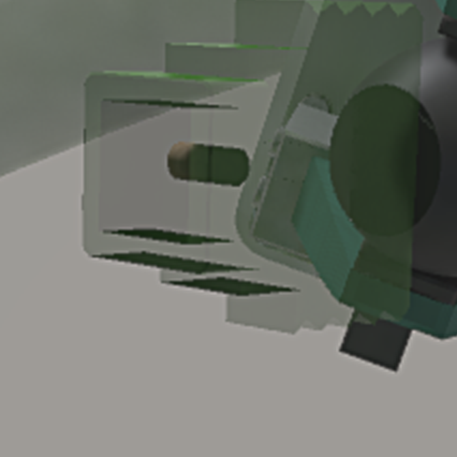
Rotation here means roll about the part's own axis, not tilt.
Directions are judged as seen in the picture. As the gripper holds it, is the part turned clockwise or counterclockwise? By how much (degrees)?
21 degrees counterclockwise
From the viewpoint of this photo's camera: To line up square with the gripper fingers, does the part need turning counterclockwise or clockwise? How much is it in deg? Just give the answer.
21 degrees clockwise
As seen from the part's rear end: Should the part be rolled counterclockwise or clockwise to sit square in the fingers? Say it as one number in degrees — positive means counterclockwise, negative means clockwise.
21
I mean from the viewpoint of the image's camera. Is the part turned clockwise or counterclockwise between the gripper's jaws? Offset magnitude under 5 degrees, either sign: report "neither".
counterclockwise
